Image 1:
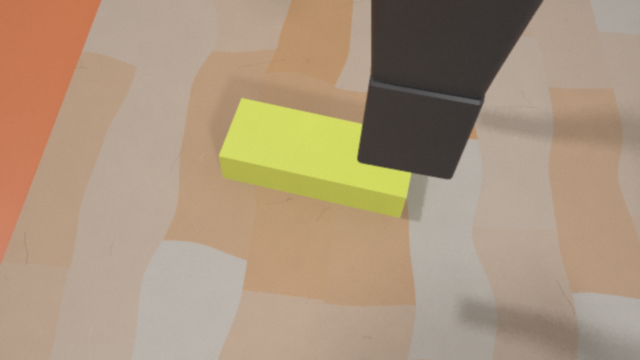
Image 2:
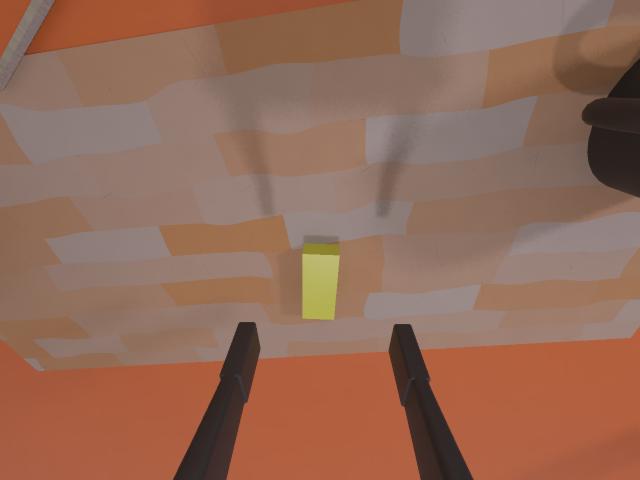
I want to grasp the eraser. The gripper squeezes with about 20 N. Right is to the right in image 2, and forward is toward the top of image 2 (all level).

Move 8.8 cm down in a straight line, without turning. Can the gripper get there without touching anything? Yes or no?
No
